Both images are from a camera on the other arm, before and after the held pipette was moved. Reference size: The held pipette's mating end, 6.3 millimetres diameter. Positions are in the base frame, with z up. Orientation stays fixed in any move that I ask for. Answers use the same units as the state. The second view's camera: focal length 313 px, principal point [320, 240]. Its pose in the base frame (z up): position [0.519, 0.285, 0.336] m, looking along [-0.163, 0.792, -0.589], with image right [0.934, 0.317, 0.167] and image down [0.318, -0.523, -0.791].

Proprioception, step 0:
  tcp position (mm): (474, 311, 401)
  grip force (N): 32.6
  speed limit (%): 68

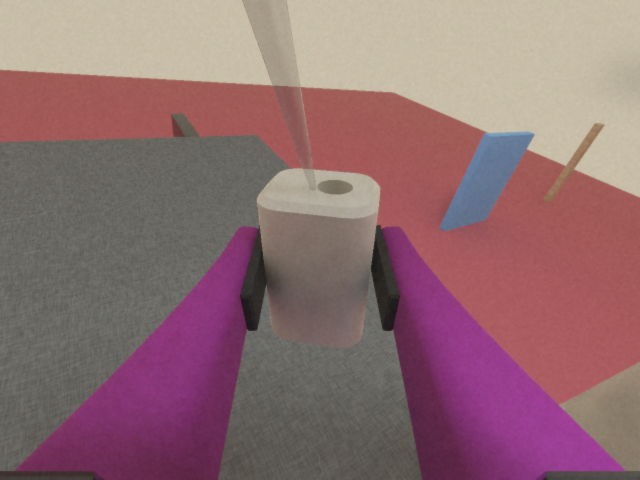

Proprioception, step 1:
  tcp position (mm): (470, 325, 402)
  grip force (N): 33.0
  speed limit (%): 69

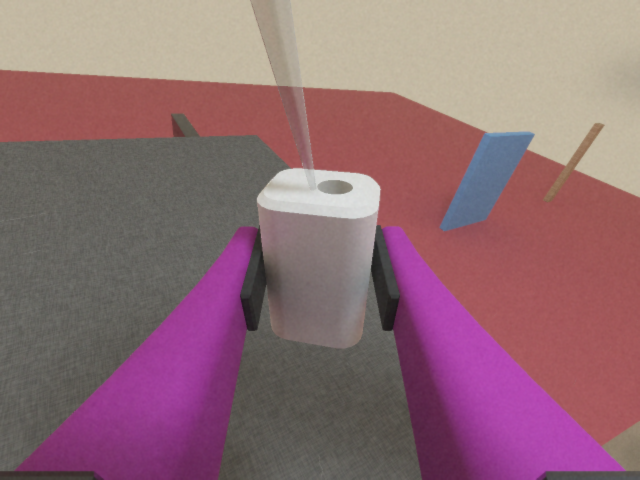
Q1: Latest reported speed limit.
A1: 69%
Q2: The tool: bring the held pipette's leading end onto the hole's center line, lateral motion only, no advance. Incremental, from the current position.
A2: (4, 3, 1)
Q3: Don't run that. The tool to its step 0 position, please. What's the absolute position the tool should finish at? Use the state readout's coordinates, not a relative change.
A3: (474, 311, 401)
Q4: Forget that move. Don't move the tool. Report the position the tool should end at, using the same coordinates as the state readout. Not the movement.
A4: (470, 325, 402)
